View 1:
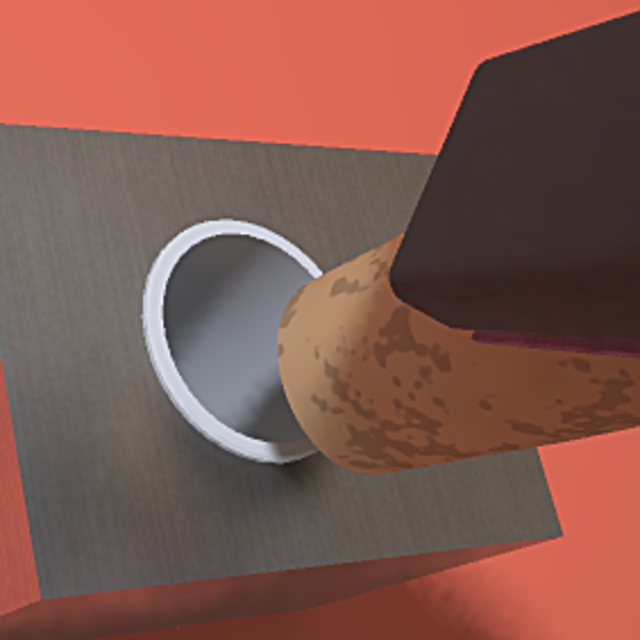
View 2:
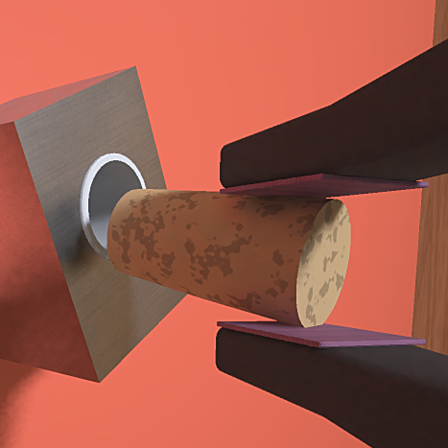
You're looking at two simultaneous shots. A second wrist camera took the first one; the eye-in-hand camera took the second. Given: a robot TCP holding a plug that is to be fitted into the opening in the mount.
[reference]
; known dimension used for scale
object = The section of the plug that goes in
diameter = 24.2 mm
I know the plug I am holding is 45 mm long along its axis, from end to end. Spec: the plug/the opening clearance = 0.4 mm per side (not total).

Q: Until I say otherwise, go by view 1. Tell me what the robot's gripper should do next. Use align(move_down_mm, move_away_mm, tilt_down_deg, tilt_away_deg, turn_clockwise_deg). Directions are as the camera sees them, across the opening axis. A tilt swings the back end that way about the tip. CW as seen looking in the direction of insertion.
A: align(-8.5, -0.8, -6, -6, 0)
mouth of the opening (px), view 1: [257, 335]
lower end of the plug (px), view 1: [351, 374]
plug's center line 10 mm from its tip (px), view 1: [425, 349]
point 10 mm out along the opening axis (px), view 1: [311, 303]
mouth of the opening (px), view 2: [118, 206]
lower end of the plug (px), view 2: [134, 231]
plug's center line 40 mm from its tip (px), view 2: [299, 260]
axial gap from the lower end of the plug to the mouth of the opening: 9.0 mm
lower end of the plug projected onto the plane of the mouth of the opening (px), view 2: [105, 231]
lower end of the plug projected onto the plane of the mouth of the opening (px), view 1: [300, 399]
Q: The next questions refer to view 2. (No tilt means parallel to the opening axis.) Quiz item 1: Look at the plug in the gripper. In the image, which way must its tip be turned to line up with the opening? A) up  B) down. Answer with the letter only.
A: B
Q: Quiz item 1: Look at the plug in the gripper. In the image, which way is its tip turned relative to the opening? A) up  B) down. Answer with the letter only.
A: A
